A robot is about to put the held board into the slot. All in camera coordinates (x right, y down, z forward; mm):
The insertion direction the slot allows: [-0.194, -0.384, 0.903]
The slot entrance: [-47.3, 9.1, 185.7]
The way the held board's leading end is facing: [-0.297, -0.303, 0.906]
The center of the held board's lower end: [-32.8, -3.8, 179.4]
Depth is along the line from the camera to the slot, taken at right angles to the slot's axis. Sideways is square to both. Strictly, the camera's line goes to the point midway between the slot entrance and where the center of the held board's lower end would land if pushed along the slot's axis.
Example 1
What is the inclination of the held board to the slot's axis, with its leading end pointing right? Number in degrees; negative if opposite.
-6

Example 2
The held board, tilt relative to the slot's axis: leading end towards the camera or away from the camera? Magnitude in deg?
Away, 5°

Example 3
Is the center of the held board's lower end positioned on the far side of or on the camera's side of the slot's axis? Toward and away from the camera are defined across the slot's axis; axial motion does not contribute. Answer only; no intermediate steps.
Camera's side

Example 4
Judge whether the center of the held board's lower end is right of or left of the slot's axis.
Right
